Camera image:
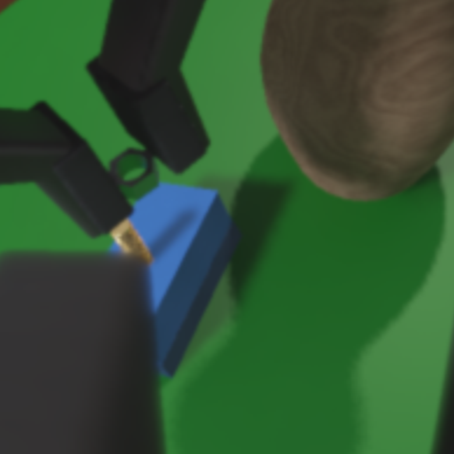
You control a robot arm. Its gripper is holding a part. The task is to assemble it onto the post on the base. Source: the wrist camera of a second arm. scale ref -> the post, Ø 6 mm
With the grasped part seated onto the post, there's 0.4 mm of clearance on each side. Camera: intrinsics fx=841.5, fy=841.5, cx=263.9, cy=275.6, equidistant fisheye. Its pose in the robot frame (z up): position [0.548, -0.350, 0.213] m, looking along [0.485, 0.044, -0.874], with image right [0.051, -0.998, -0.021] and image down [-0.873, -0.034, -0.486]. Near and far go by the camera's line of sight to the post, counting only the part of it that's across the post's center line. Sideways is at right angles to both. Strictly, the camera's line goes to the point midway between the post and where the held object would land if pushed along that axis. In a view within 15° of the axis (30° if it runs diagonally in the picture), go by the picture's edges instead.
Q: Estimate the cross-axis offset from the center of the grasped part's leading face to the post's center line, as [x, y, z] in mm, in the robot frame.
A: [14.2, 19.6, -6.4]
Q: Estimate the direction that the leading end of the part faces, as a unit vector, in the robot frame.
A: [-0.03, -0.14, -0.99]
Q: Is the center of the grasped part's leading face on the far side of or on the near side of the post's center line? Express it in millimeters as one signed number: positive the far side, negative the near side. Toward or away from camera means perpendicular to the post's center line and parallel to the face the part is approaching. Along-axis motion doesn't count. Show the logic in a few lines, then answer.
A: Leading end at (137, 181), post at (119, 226)
Gap along the axis ≈ 31.2 mm
Pushed straight on, it lands at (186, 264)
Its miss has a component of 68.1 px to the near side
Scale that way ≈ 2.91 px/mm
Offset = 68.1 / 2.91 = 23.4 mm
=> -23.4
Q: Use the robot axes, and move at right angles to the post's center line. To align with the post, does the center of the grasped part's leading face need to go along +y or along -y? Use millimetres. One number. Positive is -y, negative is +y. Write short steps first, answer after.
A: Move right ≈ -9.1 mm, along [0.56, -0.81, 0.16]
Move to the far side ≈ 23.4 mm, along [0.83, 0.52, -0.21]
y: -9.1 × -0.81 + 23.4 × 0.52 = 19.5 mm
=> -19.5
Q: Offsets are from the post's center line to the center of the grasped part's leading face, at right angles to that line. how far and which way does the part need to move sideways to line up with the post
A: 9.1 mm left
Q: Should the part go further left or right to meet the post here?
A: left
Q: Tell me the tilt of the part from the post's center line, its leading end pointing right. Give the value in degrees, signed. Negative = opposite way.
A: -4
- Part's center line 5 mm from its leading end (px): (130, 167)
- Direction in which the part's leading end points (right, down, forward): [0.16, 0.51, 0.85]
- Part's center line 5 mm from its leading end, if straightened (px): (128, 166)
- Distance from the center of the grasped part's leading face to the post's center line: 25.1 mm
